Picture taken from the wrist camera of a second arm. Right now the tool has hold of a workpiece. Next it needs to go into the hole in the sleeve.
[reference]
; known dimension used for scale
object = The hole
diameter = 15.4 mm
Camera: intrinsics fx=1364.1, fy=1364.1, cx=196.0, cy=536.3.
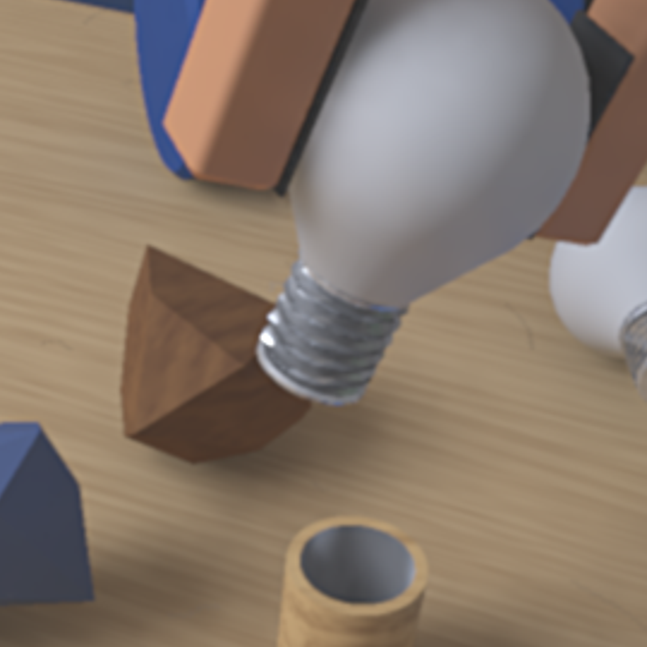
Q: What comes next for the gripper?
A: Tilt the workpiece's back end 17° left and 6° towards the camera, pivoting on its bottom. Shift the workpiece 9 mm right and 2 mm away from the camera. Then guide it straight in.
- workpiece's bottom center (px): (310, 370)
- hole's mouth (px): (357, 563)
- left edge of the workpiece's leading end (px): (256, 349)
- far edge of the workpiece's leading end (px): (313, 342)
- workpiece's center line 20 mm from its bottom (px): (381, 222)
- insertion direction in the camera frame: [-0.03, 0.73, 0.68]
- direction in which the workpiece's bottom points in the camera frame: [-0.34, 0.73, 0.60]
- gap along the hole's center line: 32 mm
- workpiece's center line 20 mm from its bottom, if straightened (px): (325, 218)
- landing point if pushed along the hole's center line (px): (290, 566)
